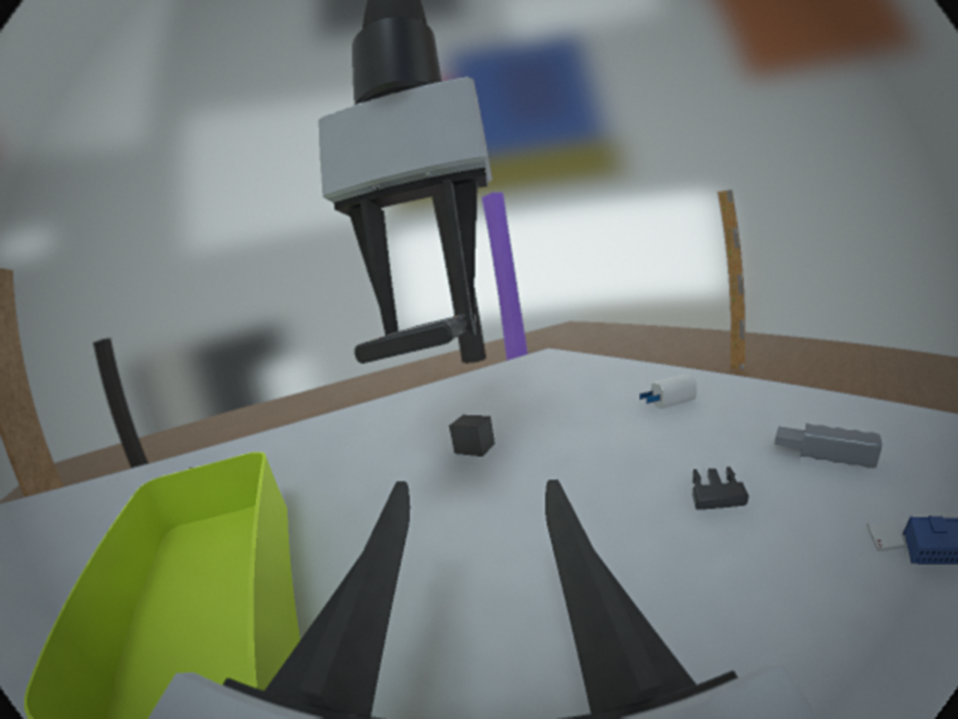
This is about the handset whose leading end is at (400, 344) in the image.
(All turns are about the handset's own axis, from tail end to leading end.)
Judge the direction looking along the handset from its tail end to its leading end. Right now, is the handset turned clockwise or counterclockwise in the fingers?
clockwise
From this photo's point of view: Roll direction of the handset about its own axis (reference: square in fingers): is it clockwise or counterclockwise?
counterclockwise
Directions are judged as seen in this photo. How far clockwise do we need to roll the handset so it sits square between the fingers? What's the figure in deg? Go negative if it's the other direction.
5
